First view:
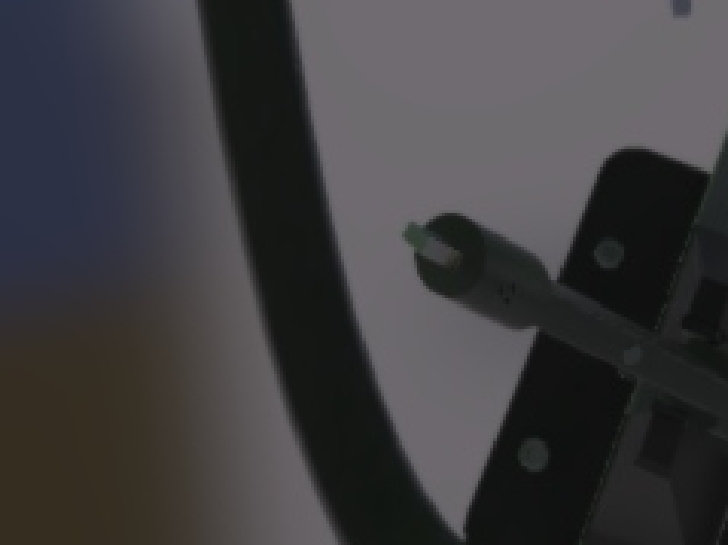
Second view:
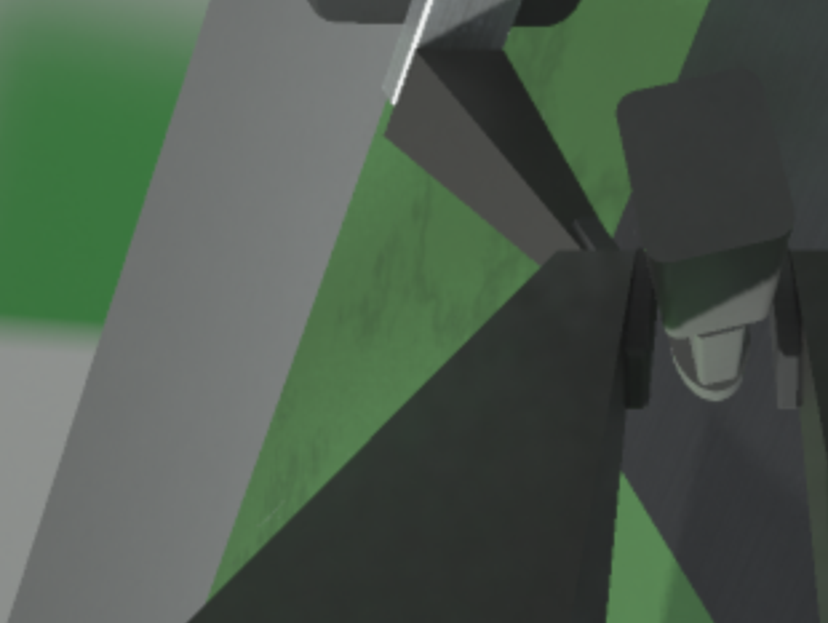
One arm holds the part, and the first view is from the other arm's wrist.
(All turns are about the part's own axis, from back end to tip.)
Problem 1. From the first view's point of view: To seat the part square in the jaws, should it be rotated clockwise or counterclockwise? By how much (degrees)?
counterclockwise, 13°
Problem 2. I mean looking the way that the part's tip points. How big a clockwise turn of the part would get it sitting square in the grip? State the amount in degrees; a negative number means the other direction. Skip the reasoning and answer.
13
